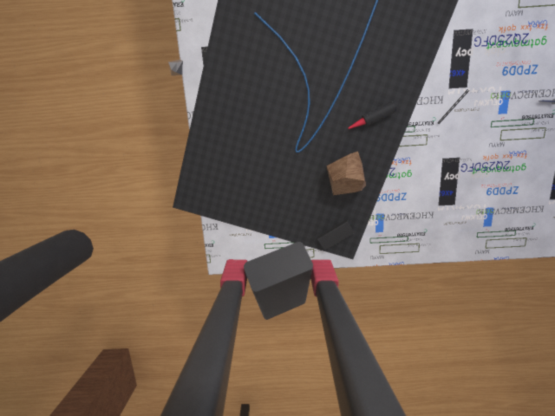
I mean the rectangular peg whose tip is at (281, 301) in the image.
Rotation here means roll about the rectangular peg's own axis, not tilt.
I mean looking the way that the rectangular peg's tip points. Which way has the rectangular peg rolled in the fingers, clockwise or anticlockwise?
anticlockwise
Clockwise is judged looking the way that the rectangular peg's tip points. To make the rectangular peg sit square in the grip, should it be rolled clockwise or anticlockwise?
clockwise
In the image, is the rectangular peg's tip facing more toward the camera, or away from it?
away
